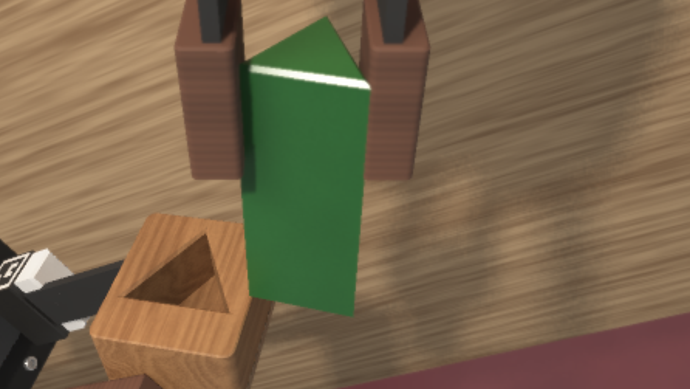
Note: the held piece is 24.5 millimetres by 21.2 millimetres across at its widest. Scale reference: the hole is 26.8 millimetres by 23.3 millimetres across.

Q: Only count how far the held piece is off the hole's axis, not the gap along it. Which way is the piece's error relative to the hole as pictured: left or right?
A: Right
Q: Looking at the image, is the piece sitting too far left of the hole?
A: No
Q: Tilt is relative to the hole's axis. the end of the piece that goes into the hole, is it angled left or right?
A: left
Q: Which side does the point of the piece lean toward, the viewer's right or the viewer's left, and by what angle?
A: The viewer's left, 3°
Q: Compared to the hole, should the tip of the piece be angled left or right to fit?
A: Right.
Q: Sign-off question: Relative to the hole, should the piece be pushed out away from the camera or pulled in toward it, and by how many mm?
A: Out away from the camera, 10.6 mm
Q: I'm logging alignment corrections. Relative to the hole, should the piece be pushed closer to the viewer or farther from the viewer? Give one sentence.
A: It should be pushed farther from the viewer.
